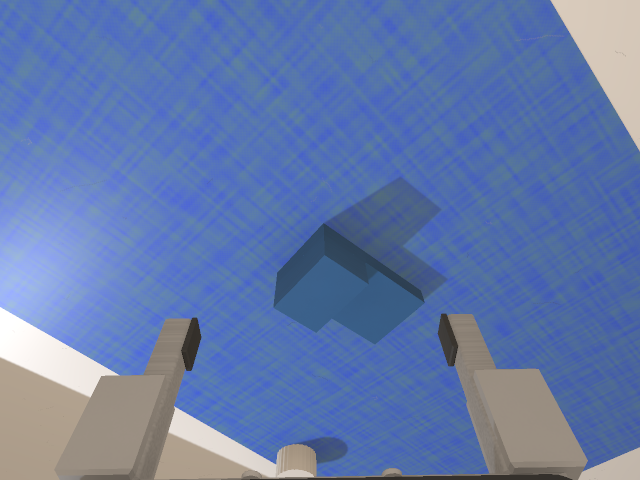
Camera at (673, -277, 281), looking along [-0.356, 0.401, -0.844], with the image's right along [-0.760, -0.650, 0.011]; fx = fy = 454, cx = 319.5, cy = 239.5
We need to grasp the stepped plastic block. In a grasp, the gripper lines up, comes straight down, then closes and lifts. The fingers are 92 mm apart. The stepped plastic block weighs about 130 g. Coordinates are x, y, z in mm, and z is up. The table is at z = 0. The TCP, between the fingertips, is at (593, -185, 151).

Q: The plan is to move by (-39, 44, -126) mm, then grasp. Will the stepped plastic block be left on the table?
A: Yes.

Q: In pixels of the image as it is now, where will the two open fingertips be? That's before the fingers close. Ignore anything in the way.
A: (252, 262) and (386, 260)

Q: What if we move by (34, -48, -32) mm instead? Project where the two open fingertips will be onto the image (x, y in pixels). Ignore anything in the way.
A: (211, 151) and (456, 147)

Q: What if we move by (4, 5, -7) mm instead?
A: (186, 318) and (417, 314)

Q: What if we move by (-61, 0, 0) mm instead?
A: (321, 394) and (533, 391)

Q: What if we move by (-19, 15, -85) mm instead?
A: (246, 253) and (407, 251)

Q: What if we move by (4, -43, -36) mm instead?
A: (267, 200) and (491, 196)

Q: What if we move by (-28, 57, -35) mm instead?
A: (200, 368) and (377, 365)

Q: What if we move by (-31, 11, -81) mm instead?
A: (266, 264) and (427, 261)
